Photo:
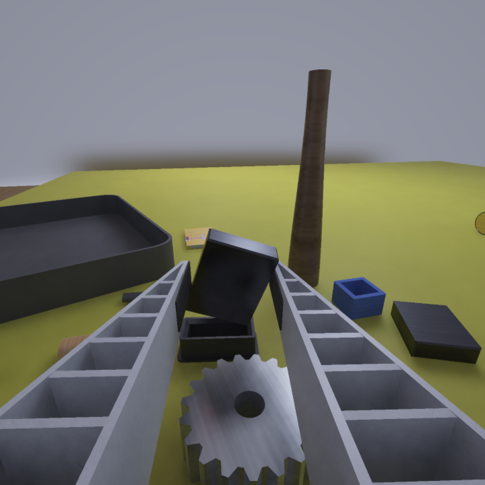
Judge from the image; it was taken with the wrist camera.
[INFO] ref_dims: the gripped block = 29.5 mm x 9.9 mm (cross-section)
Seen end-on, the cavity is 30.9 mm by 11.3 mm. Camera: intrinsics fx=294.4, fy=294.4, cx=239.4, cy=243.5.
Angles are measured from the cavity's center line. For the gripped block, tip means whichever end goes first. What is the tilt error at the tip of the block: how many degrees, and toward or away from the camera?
10° away from the camera
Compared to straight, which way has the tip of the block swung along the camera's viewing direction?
Away from the camera
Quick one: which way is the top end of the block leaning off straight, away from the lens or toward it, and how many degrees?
Toward the lens, 10°
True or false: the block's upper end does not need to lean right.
true
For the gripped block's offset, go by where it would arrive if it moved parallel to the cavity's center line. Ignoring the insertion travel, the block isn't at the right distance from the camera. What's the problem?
It's too close to the camera.
